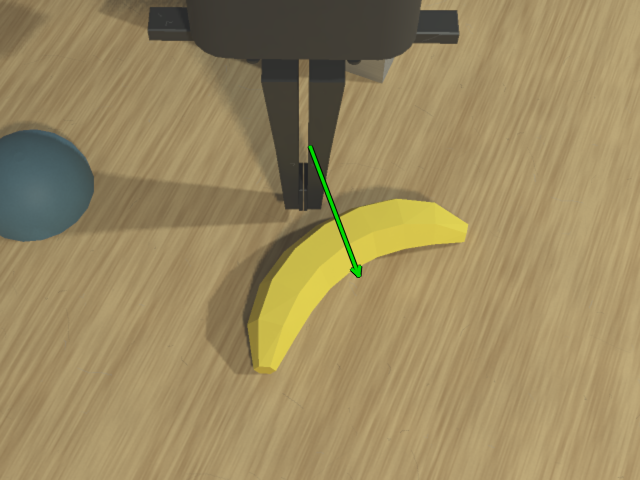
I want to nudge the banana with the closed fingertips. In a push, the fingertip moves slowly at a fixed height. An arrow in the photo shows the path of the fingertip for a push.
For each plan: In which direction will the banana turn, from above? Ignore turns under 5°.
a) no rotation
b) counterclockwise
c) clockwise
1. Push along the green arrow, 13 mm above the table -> c
